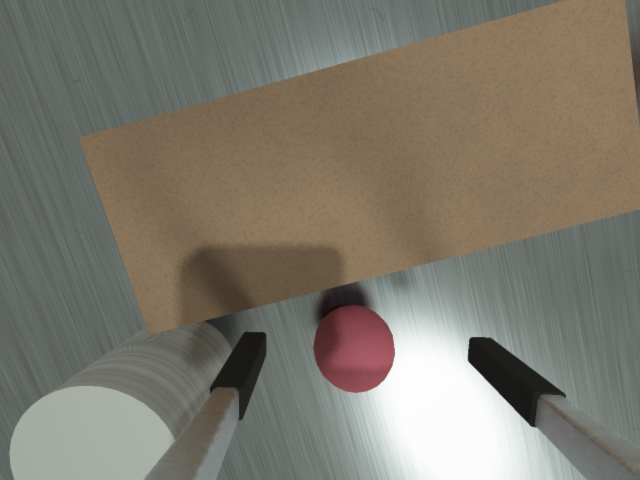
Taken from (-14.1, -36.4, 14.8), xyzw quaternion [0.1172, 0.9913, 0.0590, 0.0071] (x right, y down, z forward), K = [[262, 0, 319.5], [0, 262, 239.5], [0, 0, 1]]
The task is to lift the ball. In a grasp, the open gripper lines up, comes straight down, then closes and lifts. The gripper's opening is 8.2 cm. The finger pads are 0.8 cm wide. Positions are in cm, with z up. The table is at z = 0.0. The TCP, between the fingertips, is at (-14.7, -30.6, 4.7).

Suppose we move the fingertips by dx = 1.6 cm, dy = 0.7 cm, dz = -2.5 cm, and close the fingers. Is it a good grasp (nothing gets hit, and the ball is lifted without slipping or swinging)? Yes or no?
Yes
